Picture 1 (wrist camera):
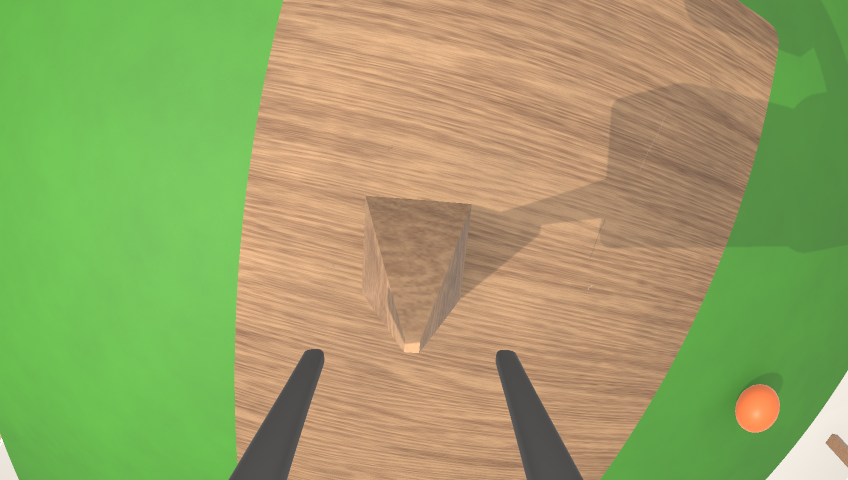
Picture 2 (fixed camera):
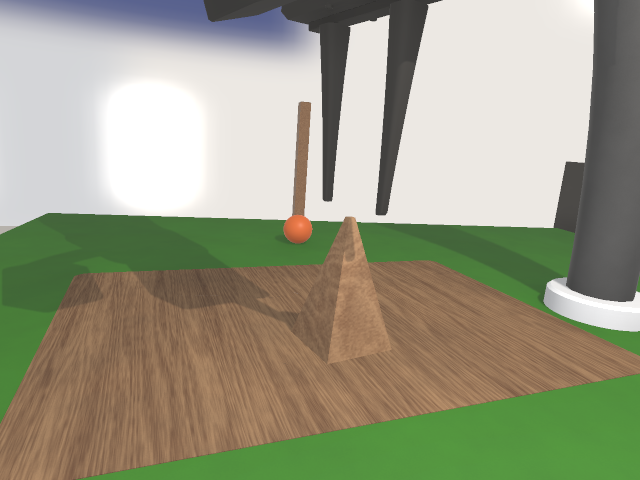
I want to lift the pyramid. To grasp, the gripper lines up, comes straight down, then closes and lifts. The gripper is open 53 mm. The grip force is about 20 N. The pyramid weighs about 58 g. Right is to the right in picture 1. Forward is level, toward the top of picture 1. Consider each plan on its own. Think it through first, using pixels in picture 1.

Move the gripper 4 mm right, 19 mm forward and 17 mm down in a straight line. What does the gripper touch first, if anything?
Path of the gripper's tip: (409, 358) to (422, 281)
Height above the table: 98 mm to 82 mm
Nothing is in the way.
Answer: Nothing

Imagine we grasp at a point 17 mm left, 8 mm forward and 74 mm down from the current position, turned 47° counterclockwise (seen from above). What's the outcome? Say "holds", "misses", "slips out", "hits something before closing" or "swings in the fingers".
Open fingertips: (339, 289) and (414, 210)
Their height above the table: 25 mm
Way in: clear.
The fingers overlap it by 33 mm from their tips.
They meet a corner or a slope.
That's too steep for friction to hold.
Answer: slips out

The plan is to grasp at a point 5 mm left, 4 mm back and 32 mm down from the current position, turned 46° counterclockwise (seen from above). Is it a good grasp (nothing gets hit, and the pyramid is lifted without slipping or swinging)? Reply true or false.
Open fingertips: (353, 359) and (449, 273)
Their height above the table: 66 mm
Way in: clear.
The fingers overlap it by 25 mm from their tips.
They meet a corner or a slope.
That's too steep for friction to hold.
Answer: false

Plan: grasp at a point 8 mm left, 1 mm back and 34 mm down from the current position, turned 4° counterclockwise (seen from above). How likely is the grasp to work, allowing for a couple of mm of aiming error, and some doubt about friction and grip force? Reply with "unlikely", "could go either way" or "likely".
Open fingertips: (321, 312) and (459, 306)
Their height above the table: 64 mm
Way in: clear.
The fingers overlap it by 27 mm from their tips.
Width at the pads: 19 mm
Once gripped, the pads press on it about 15° from head-on.
Weight: about 58 g
Center of mass: (414, 268), 1 mm horizontally from the middle of where it's gripped
The pads can hold that.
Answer: likely

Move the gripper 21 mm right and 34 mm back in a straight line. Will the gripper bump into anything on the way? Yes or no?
Path of the gripper's tip: (409, 358) to (470, 436)
Height above the table: 98 mm to 98 mm
Nothing is in the way.
Answer: No

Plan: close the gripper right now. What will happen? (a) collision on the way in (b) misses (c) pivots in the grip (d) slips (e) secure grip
Open fingertips: (324, 356) and (495, 357)
Their height above the table: 98 mm
Way in: clear.
Between the pads: nothing. They close 7 mm short of it.
Answer: b
